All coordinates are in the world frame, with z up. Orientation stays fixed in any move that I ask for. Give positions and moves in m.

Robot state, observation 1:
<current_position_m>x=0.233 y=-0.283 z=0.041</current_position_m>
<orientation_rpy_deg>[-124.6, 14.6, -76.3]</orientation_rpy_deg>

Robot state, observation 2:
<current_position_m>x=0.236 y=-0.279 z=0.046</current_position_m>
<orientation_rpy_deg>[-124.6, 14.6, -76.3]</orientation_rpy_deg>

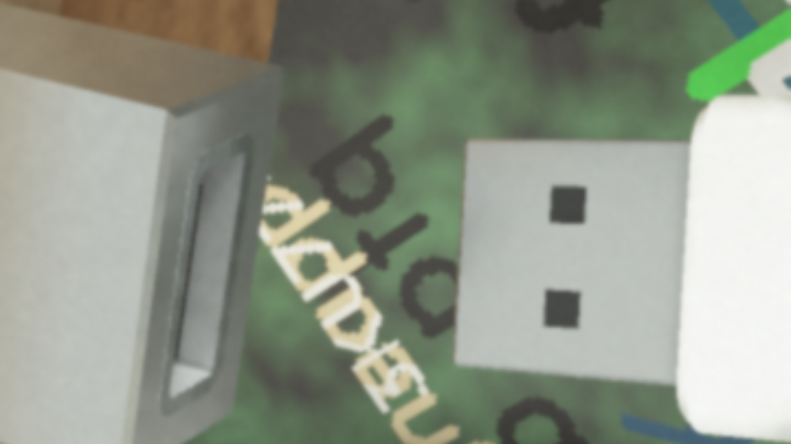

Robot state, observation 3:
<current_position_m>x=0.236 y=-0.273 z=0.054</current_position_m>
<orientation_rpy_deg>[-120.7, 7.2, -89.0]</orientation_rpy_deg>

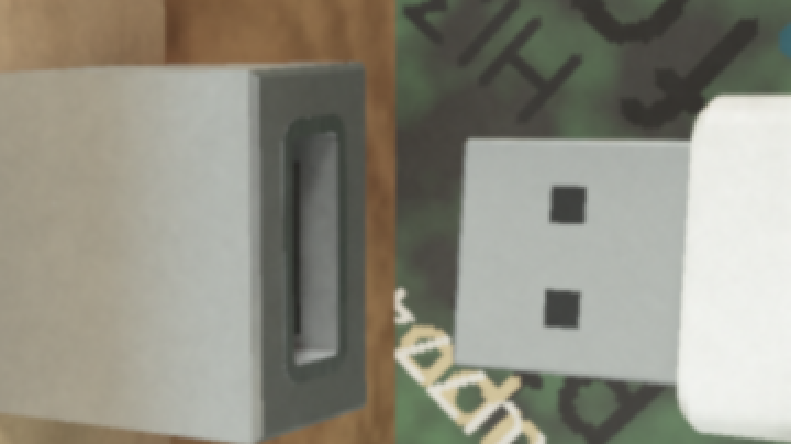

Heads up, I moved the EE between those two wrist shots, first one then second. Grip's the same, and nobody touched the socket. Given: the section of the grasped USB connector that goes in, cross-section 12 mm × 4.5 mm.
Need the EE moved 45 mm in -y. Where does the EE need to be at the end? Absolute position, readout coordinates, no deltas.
x=0.236 y=-0.318 z=0.054
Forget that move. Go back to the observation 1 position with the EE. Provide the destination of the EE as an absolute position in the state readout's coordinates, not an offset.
x=0.233 y=-0.283 z=0.041
